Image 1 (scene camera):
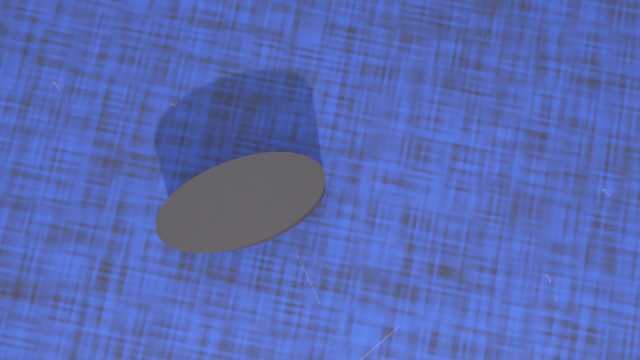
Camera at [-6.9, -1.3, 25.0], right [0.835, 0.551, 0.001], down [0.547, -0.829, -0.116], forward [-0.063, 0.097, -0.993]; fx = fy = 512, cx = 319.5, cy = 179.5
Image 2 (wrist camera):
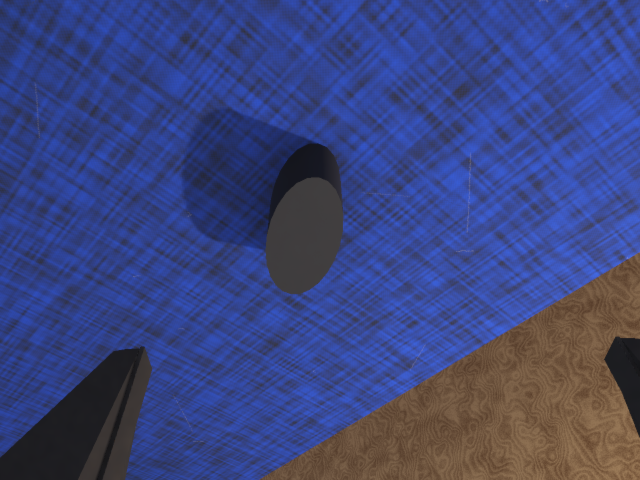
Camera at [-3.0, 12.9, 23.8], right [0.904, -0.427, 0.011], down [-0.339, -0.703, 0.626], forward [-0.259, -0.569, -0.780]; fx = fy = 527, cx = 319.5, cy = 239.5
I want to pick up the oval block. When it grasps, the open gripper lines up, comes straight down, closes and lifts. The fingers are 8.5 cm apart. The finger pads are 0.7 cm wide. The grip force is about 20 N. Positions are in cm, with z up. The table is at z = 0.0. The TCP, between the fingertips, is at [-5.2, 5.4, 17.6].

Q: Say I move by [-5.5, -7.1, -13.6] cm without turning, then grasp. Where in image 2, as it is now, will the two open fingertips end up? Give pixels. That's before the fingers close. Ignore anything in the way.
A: [211, 250] and [385, 246]

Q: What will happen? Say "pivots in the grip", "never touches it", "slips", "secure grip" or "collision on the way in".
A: never touches it
